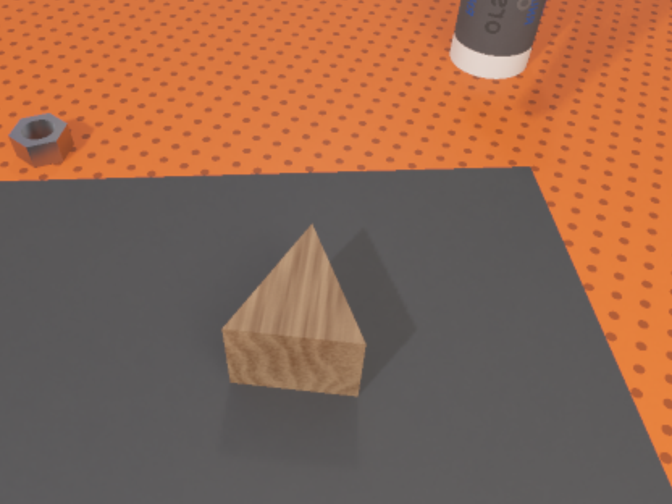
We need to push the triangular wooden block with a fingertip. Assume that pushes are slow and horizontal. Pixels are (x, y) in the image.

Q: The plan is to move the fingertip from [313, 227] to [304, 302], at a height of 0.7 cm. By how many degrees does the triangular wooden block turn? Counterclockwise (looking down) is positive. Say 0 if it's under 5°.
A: 0
